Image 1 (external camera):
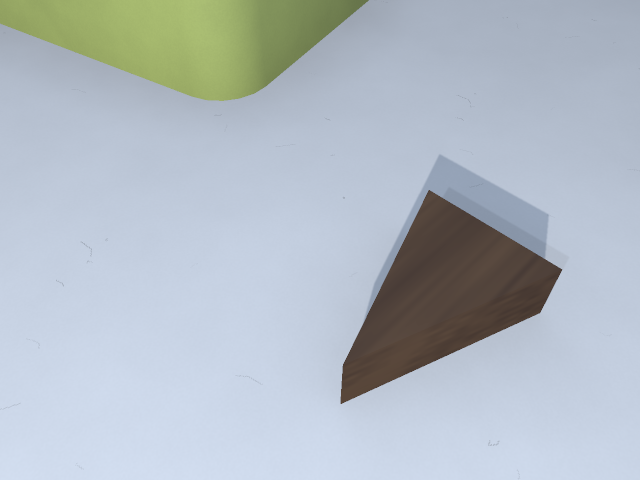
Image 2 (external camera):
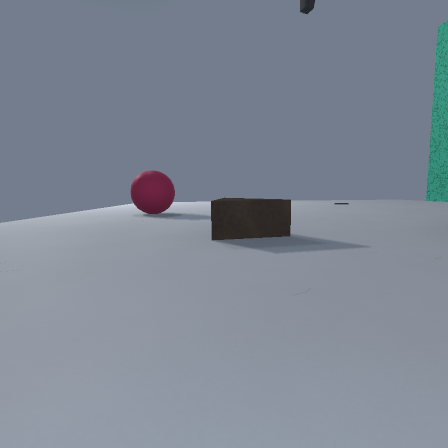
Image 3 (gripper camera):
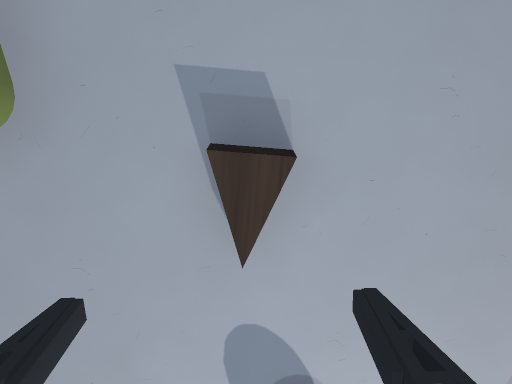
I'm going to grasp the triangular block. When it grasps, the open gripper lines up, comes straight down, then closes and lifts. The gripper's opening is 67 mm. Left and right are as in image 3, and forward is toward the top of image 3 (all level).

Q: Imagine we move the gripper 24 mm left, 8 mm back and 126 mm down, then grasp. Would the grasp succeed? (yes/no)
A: no
